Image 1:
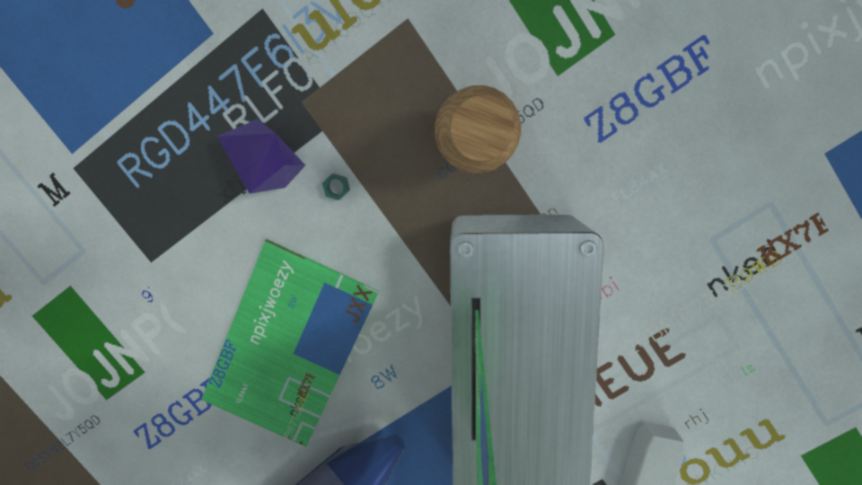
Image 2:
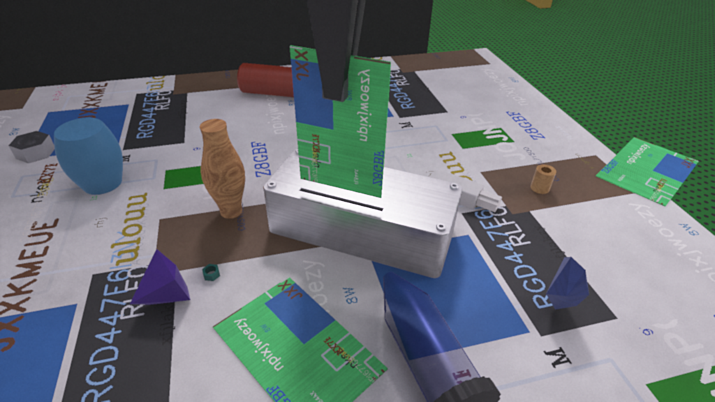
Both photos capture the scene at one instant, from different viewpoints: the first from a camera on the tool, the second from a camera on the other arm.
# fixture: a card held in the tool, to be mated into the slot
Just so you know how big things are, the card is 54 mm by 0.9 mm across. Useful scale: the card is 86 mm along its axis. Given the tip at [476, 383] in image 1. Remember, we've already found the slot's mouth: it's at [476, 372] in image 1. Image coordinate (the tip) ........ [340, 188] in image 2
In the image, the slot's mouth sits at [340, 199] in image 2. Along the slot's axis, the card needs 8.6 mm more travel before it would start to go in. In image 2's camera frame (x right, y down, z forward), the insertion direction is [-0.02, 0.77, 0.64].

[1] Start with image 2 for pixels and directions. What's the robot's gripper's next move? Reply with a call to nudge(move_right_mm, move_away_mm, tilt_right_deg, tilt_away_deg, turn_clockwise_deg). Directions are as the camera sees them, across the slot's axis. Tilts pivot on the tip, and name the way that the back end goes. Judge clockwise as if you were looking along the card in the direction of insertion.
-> nudge(0.0, -0.1, 0, 0, 0)
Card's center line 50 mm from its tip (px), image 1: [483, 481]
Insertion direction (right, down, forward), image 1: [0.06, -0.21, 0.98]
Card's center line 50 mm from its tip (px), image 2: [339, 117]
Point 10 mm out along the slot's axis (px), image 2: [340, 186]
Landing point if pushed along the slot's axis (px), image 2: [340, 199]
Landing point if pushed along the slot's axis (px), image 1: [476, 372]
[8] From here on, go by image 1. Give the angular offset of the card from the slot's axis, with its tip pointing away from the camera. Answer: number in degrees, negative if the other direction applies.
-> 0.0
